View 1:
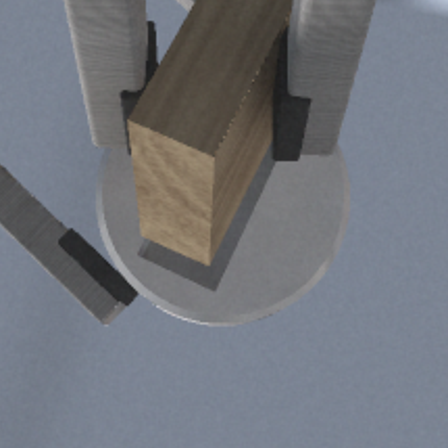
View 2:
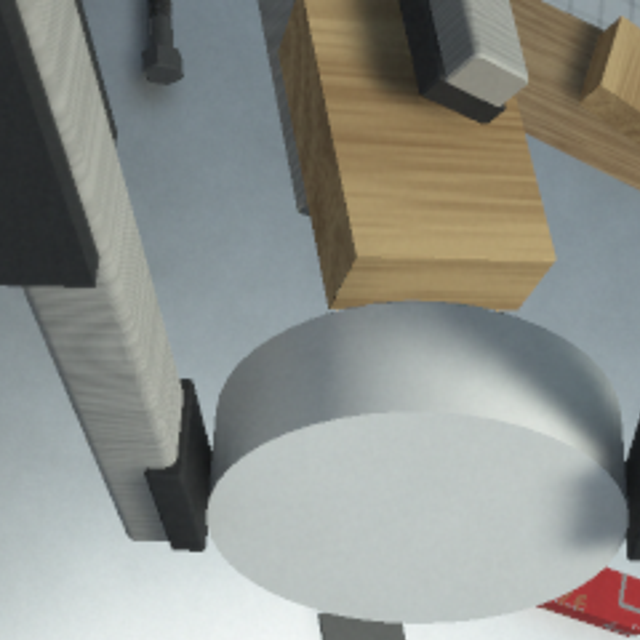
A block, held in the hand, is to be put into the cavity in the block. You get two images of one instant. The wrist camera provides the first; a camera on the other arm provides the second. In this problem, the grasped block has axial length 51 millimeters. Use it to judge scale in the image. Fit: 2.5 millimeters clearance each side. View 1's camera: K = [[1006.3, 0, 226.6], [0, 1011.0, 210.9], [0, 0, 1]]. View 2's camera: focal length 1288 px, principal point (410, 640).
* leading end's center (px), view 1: (210, 183)
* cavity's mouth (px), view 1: (211, 199)
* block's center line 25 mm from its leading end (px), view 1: (212, 128)
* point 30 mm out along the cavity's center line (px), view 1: (212, 177)
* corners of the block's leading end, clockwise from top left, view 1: (211, 105), (275, 132), (209, 266), (141, 236)
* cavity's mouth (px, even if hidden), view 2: (437, 420)
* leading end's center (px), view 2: (442, 285)
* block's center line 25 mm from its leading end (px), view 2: (413, 156)
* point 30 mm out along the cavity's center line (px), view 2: (437, 270)
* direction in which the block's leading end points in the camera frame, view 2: [0.19, 0.95, -0.25]
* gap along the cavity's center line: 27 mm
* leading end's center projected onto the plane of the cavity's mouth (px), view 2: (442, 421)
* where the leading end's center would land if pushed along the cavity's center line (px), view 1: (209, 201)
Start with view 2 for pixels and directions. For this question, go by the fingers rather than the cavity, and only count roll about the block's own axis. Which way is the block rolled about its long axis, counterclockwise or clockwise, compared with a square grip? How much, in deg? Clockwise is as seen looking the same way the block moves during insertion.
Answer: 23° clockwise
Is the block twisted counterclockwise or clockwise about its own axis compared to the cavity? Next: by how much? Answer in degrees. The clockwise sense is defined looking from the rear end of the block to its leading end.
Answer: 0°
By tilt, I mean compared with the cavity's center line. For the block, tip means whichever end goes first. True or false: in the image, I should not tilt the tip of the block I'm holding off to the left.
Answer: False
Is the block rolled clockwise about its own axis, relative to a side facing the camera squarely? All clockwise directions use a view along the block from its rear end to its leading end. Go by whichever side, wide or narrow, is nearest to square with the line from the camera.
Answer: no
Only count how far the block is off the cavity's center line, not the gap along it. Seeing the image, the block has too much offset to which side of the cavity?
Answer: The right
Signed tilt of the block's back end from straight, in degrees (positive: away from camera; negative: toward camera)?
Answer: -11°
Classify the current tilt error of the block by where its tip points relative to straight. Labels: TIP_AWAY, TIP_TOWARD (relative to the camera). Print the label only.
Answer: TIP_AWAY
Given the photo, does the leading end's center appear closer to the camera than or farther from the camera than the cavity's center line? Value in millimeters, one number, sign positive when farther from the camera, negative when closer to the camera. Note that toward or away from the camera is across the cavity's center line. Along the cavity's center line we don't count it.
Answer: 0
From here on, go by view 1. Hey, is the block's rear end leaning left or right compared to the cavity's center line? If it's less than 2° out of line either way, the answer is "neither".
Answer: neither
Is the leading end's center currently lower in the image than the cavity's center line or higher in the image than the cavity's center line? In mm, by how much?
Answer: 1 mm lower
